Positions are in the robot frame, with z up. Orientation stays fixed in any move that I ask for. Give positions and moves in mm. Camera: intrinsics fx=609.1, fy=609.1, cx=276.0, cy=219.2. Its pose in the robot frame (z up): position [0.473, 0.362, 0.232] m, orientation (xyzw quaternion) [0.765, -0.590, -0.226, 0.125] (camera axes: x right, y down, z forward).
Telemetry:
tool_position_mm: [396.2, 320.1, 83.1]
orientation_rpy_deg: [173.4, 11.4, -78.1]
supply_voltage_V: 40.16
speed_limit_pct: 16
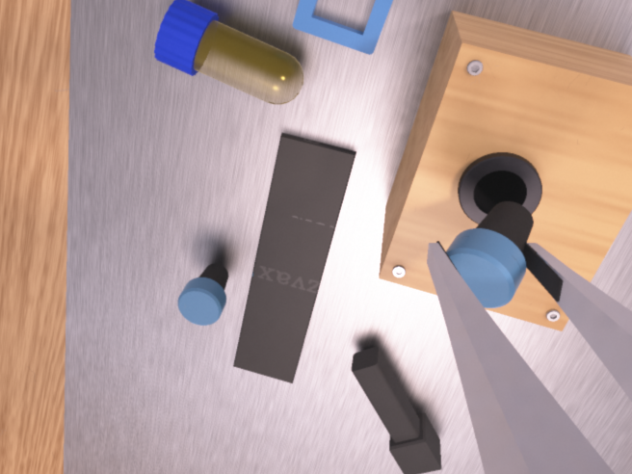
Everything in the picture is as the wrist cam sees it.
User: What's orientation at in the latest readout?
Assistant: [173.4, 11.4, -78.1]
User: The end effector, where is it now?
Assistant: [396.2, 320.1, 83.1]
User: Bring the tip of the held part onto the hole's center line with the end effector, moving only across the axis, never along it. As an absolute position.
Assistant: [398.1, 323.0, 83.1]
